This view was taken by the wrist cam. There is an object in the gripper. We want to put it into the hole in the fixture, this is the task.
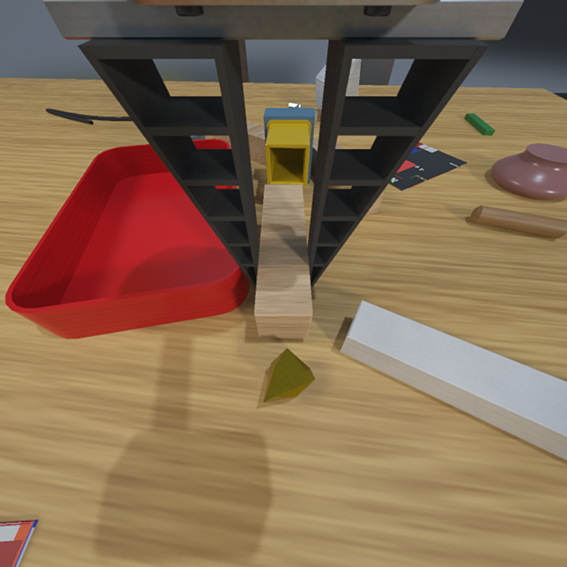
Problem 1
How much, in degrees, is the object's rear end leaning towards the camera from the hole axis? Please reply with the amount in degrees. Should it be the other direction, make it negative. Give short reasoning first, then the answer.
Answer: If it were straight, the object would be seen about 33° from end-on
It's seen about 35° from end-on
Its rear end leans 35 - 33 = 2° away from the camera, so its tip points towards the camera
=> -2
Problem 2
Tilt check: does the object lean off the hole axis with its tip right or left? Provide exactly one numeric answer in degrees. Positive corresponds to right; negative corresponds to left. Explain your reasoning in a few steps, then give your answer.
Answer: Tip at [283, 200]
50 mm back along its center line: [283, 250]
If it were straight, that would be at [279, 248]
The difference has a component of 3.9 px right
At about 1.66 px/mm, that's 3.9 / 1.66 = 2.3 mm
Its rear end leans asin(2.3 / 50) = 3° that way, so its tip points left
=> -3
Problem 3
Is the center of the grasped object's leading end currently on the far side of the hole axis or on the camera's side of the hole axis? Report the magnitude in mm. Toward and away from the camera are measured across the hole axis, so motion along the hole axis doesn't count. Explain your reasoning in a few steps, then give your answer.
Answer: Tip at [283, 200], hole at [287, 166]
Gap along the axis ≈ 26.6 mm
Pushed straight in, it lands at [284, 181]
Its miss has a component of 14.7 px away from the camera
Scale that way ≈ 1.26 px/mm
Offset = 14.7 / 1.26 = 11.7 mm
=> 11.7 mm to the far side
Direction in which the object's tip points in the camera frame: [0.00, -0.81, 0.58]
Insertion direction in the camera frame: [0.04, -0.79, 0.61]
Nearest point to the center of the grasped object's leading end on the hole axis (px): [286, 185]
